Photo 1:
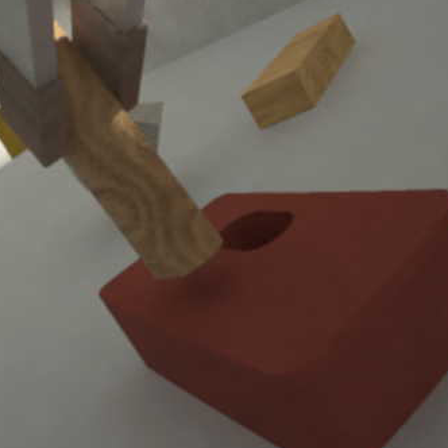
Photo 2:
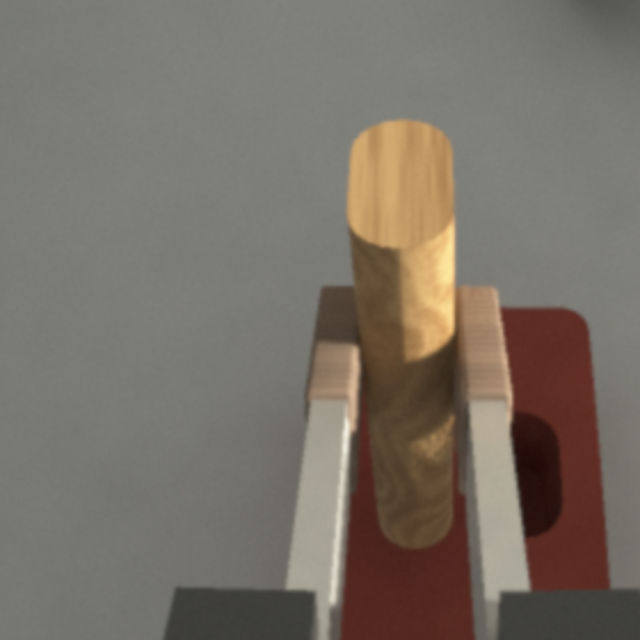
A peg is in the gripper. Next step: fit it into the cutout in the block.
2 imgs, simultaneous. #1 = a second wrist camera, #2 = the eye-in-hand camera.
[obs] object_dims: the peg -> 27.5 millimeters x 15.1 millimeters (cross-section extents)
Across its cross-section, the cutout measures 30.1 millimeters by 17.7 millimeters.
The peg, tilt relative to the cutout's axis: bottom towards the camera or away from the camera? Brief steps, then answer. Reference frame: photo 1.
If it were straight, the peg would be seen about 70° from end-on
It's seen about 78° from end-on
Its upper end leans 78 - 70 = 8° away from the camera, so its bottom points towards the camera
So: towards
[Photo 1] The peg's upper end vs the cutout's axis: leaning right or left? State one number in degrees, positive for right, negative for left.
-5
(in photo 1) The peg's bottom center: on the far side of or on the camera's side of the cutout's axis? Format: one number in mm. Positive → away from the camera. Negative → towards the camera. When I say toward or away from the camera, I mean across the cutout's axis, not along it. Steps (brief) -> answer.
Photo 1: bottom at [187, 259], cutout at [251, 229]
Photo 2: bottom at [415, 490], cutout at [521, 473]
Let g be the gap along the axis, d the offset away from photo 1's camera, and s the offset to the right in photo 1
s ≈ -18.4 mm
In photo 1 it looks 1.8 mm out along the axis: 0.93 g + 0.36 d + 0.02 s = 1.8
In photo 2 it looks -8.7 mm out along the axis: 0.4 g + 0.91 d - 0.12 s = -8.7
Solving: g = 8.4 mm, d = -15.7 mm
So: -15.7
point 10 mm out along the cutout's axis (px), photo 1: [234, 200]
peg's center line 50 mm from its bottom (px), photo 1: [66, 100]
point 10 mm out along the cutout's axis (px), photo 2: [525, 454]
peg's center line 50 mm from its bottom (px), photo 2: [408, 337]
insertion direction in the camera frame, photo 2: [-0.01, 0.50, 0.87]
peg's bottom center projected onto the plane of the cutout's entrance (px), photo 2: [415, 504]
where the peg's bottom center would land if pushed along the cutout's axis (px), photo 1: [203, 285]
